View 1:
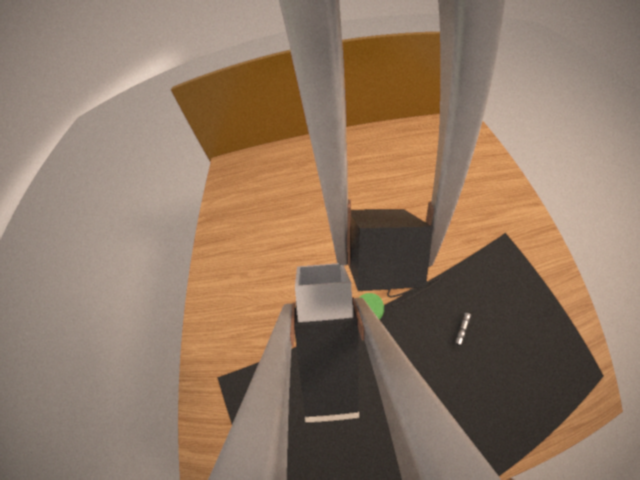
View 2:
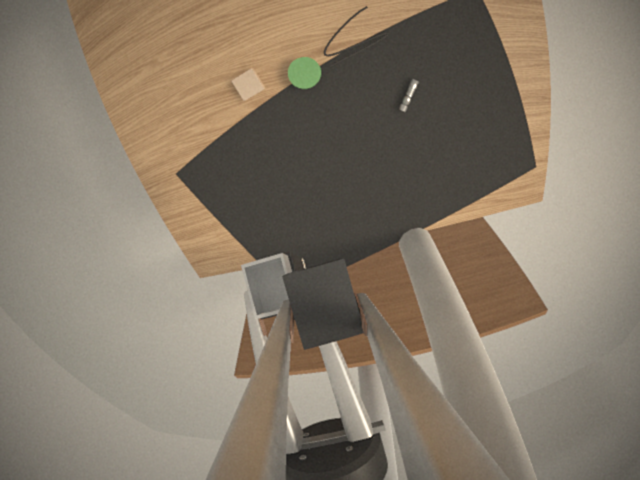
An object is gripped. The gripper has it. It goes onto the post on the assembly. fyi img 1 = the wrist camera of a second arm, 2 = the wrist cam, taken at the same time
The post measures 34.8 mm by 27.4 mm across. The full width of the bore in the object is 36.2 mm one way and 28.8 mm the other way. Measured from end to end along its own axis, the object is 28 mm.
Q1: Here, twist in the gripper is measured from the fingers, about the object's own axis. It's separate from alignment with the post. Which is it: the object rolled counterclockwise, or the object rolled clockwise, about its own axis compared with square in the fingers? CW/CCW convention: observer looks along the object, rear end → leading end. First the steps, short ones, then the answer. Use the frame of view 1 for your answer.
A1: Across its leading end, its midline runs from (351, 273) to (411, 270)
Square in the fingers, that would run from (350, 271) to (413, 273)
So it's rolled about 11° counterclockwise
Answer: Counterclockwise
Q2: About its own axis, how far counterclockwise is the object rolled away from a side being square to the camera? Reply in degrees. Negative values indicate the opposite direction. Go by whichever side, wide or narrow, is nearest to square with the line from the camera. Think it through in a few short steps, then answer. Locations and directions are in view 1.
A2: Across its leading end, its midline runs from (351, 273) to (411, 270)
Square to the camera, that would run from (351, 270) to (413, 274)
So it's rolled about 16° counterclockwise
Answer: +16
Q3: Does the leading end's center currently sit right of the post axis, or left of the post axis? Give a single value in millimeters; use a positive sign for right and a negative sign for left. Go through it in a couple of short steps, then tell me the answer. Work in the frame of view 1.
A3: Leading end at (382, 272), post at (321, 273)
Gap along the axis ≈ 2.8 mm
Pushed straight on, it lands at (382, 277)
Its miss has a component of 60.9 px right
Scale that way ≈ 1.93 px/mm
Offset = 60.9 / 1.93 = 31.6 mm
Answer: +31.6
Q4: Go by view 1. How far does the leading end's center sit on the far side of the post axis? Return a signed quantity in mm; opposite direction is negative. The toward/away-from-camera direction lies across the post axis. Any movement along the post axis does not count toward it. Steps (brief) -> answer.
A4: View 1: leading end at (382, 272), post at (321, 273)
View 2: leading end at (322, 297), post at (268, 286)
Let g be the gap along the axis, d the offset away from view 1's camera, and s the offset to the right in view 1
s ≈ 31.5 mm
In view 1 it looks -1.8 mm out along the axis: 0.95 g + 0.31 d - 0.03 s = -1.8
In view 2 it looks 9.6 mm across the axis (down is positive): -1.0 d - 0.04 s = 9.6
Solving: g = 2.6 mm, d = -10.9 mm
Answer: -10.9
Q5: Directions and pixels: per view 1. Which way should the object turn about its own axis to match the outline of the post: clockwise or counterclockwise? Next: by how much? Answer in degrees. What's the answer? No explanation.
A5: 0 degrees
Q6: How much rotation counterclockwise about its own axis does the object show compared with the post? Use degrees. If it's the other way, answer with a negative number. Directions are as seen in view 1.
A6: 0
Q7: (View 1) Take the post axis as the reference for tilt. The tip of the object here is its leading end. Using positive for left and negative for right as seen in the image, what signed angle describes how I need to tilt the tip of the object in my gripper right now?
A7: -4°
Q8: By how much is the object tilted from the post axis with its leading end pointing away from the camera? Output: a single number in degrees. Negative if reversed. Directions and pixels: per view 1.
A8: +5
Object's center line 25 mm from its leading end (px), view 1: (385, 223)
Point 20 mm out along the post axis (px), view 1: (318, 237)
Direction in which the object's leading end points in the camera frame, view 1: [0.02, 0.97, 0.26]
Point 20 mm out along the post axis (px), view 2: (259, 287)
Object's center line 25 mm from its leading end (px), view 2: (323, 304)
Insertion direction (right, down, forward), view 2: [0.09, 0.17, 0.98]
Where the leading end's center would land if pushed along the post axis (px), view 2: (322, 297)
